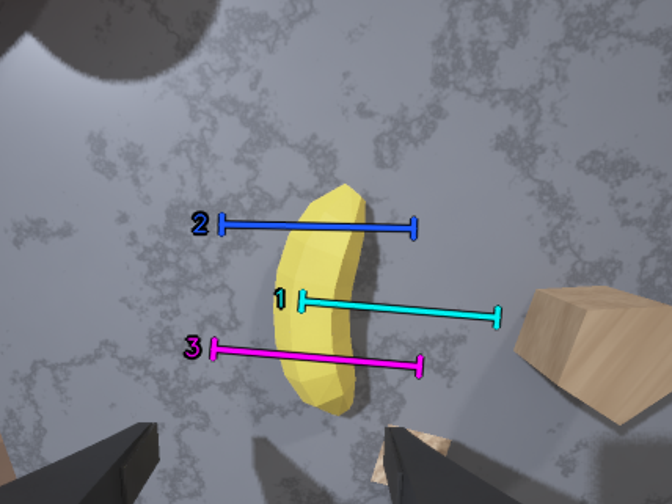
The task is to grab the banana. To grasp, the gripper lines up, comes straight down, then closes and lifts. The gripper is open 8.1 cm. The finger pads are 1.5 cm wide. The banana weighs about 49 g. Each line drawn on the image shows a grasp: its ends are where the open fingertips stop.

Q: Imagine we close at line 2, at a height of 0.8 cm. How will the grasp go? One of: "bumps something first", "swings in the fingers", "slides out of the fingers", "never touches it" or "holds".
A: holds
